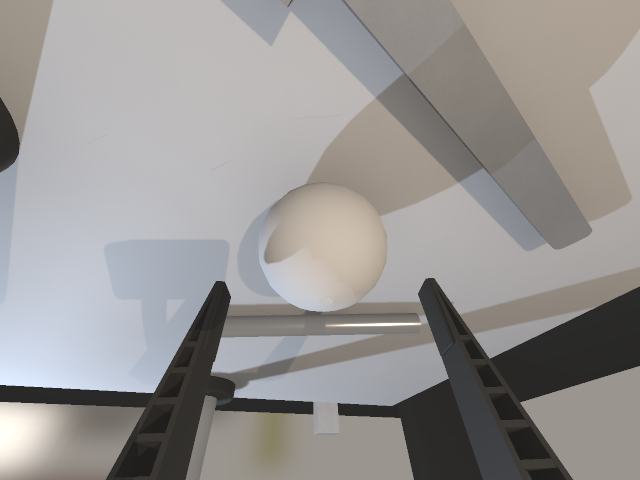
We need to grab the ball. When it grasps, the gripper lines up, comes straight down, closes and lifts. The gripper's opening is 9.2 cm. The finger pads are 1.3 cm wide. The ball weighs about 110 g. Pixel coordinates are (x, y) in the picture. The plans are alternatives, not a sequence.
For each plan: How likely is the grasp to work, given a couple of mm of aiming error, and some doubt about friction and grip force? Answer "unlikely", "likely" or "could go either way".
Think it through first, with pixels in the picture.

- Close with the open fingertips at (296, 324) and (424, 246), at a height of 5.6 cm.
Way in: clear.
The fingers overlap it by 1.1 cm from their tips.
They meet a corner or a slope.
That's too steep for friction to hold.
Answer: unlikely

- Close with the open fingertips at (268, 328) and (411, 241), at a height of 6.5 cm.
Way in: clear.
The fingers overlap it by 0.5 cm from their tips.
They meet a corner or a slope.
That's too steep for friction to hold.
Answer: unlikely

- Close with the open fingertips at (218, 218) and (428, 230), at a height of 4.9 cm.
Way in: clear.
The fingers overlap it by 1.2 cm from their tips.
They meet a corner or a slope.
That's too steep for friction to hold.
Answer: unlikely
